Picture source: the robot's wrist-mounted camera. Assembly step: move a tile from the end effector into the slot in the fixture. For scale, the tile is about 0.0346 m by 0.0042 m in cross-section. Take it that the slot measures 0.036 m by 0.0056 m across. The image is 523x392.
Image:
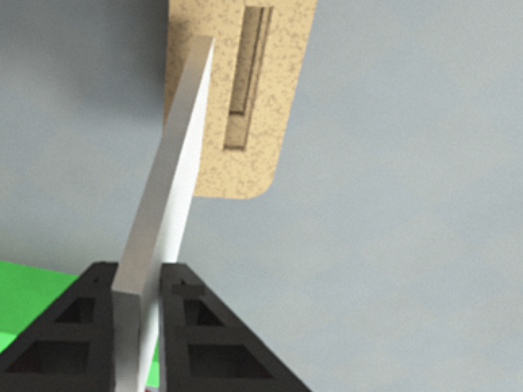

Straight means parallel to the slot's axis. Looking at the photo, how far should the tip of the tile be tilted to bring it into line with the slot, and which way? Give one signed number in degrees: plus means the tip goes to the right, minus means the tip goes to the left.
-6°
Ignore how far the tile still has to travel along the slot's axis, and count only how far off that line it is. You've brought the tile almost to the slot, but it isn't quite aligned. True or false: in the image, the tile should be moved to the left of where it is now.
False
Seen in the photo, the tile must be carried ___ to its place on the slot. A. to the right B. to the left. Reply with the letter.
A
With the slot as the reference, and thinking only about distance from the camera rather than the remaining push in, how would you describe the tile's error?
Further from the camera than the target
